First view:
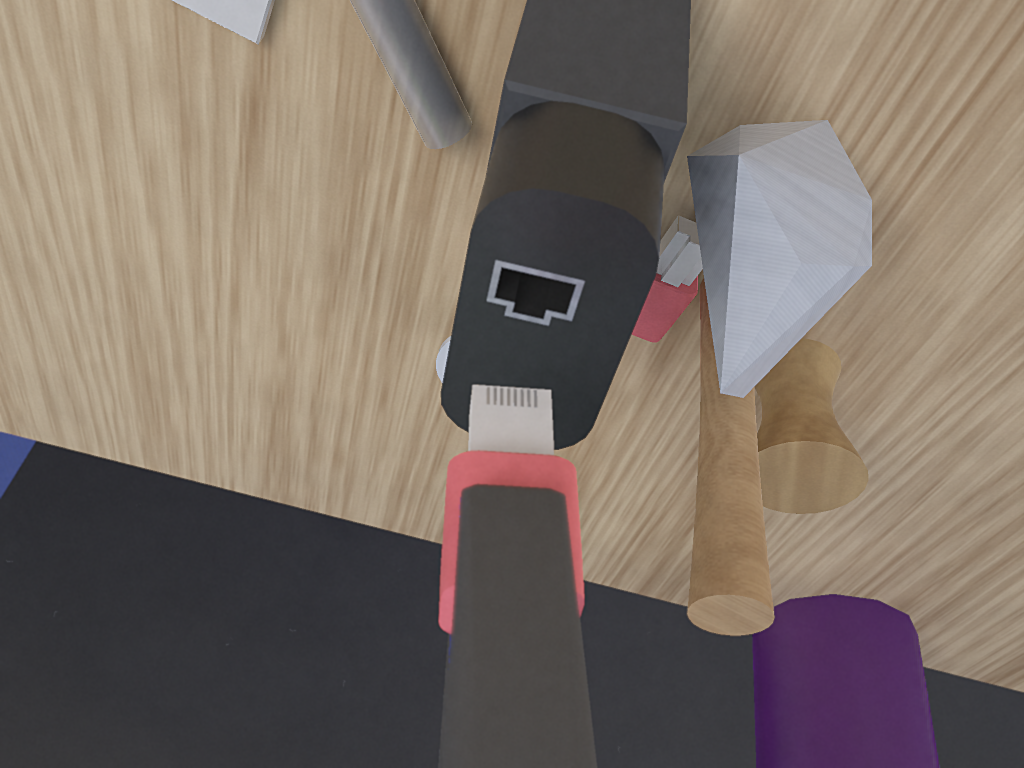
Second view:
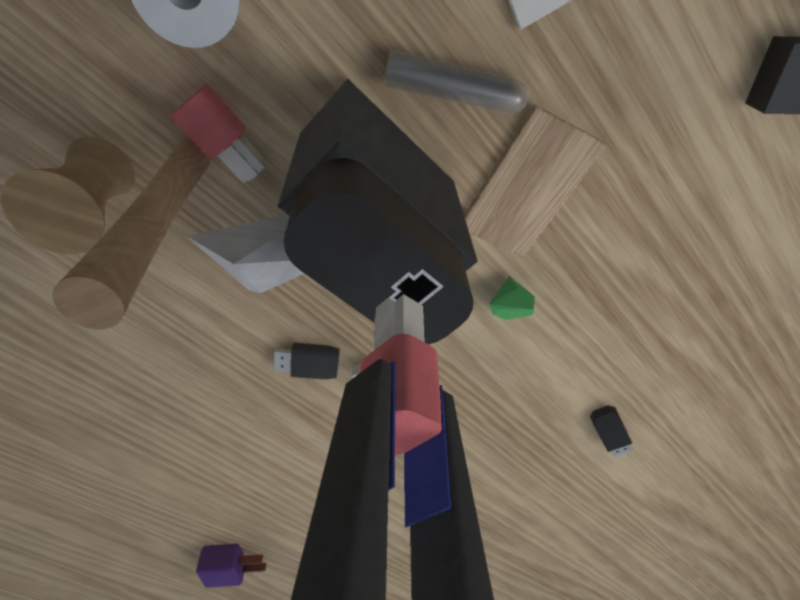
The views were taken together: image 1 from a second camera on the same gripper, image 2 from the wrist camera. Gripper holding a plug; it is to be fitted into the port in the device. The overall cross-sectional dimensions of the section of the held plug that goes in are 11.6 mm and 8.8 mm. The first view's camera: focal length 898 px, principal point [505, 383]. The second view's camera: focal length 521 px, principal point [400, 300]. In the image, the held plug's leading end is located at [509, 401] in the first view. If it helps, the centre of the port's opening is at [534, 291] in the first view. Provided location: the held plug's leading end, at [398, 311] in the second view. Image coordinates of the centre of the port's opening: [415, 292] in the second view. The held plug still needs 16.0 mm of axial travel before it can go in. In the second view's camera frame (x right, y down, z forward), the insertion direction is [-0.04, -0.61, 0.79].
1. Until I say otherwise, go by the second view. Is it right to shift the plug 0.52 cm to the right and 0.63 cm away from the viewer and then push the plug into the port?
No. Swing the plug's tail end 3° to the right and 9° toward the viewer, pivoting on its tip. Turn it 5° clockwise, as seen from its tail end. Then make that move, and push it straight in.
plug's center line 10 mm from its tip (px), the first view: [509, 452]
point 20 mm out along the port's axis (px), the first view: [516, 387]
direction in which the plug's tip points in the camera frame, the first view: [0.00, -0.72, 0.69]
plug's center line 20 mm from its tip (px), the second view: [398, 374]
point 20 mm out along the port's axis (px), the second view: [421, 337]
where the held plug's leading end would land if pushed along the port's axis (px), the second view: [396, 276]
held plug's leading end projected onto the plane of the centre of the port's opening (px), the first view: [524, 326]

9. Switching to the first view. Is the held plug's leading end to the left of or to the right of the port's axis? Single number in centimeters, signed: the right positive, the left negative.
-0.06

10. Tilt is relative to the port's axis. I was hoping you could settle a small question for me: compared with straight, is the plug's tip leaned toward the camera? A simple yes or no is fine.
No

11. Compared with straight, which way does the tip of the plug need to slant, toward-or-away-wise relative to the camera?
Toward the camera
